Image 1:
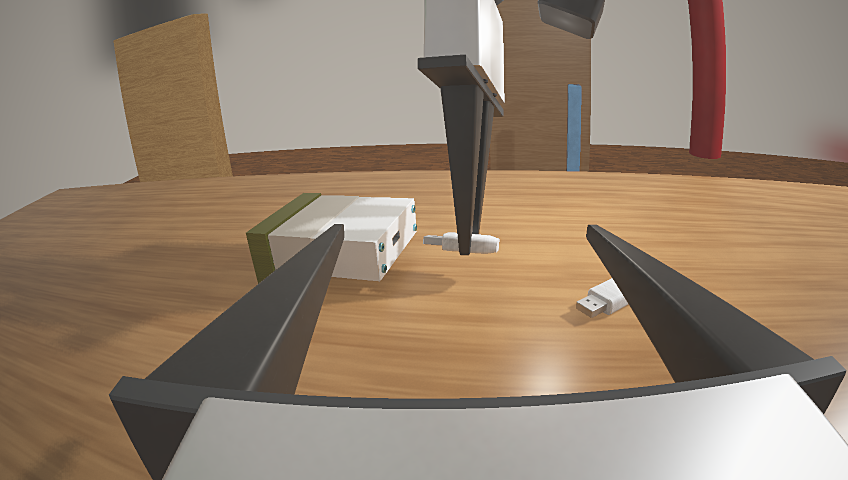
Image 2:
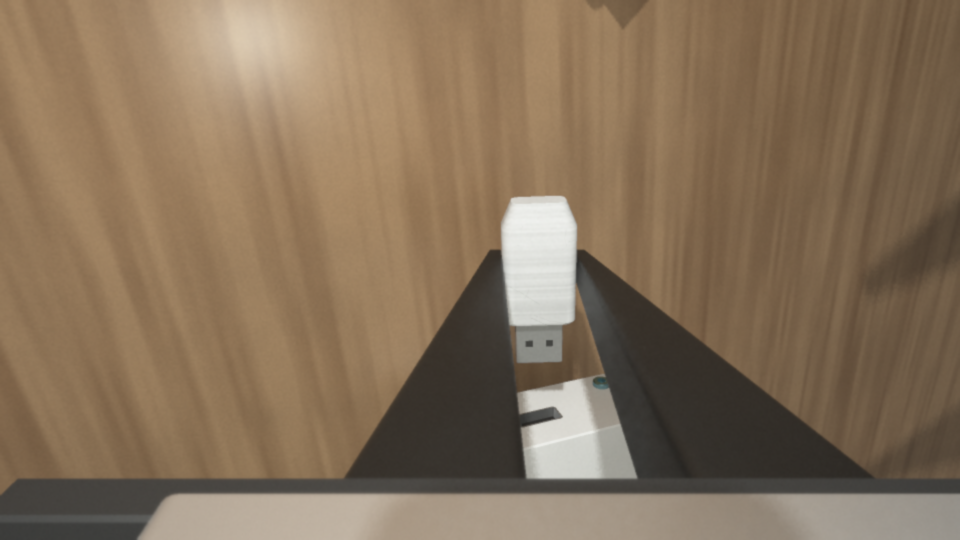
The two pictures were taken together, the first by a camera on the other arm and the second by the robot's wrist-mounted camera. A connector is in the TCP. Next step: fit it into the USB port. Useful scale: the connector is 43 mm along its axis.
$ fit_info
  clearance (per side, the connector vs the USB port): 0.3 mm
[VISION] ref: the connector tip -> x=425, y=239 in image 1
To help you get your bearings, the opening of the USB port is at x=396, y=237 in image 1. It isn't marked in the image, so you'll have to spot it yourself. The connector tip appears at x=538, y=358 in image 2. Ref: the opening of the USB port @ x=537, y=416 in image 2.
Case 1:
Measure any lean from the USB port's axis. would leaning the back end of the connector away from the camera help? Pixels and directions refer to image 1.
no

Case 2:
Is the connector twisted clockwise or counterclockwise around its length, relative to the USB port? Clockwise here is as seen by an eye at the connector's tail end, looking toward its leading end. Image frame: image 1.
Clockwise

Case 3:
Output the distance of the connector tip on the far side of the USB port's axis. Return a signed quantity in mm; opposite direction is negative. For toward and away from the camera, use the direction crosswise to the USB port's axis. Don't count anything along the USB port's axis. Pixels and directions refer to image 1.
0.3
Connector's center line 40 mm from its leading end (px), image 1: x=492, y=244
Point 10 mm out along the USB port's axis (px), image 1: x=411, y=238
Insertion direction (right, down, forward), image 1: [-0.96, -0.06, 0.28]
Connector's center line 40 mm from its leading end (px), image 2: x=538, y=213
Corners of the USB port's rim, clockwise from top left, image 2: x=513, y=416, x=553, y=407, x=561, y=417, x=520, y=427
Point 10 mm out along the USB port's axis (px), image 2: x=538, y=386
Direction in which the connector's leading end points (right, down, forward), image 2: [0.04, 0.94, 0.35]
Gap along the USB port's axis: 18.7 mm
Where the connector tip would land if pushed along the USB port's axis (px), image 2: x=536, y=417
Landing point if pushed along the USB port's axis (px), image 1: x=396, y=237

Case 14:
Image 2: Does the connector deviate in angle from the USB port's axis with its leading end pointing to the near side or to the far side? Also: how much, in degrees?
Near side, 1 degree

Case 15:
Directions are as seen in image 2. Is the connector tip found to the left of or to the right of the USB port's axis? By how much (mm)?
Left, 0.3 mm
